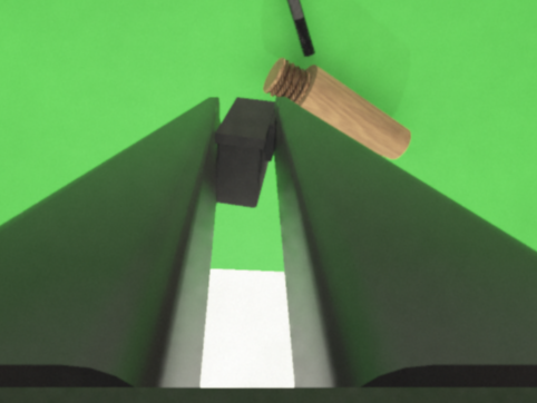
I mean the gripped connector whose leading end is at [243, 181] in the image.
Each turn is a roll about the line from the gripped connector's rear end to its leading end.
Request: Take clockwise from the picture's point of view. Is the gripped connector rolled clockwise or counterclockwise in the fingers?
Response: clockwise
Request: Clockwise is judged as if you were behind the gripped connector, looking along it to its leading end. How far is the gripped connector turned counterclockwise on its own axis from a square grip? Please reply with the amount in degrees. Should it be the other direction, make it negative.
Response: -9
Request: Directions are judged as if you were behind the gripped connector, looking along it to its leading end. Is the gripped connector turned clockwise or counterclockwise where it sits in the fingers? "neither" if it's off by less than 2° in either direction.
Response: clockwise
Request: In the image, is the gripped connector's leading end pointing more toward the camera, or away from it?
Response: away
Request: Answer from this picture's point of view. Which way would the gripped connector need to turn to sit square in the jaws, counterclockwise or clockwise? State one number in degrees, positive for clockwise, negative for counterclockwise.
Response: -9
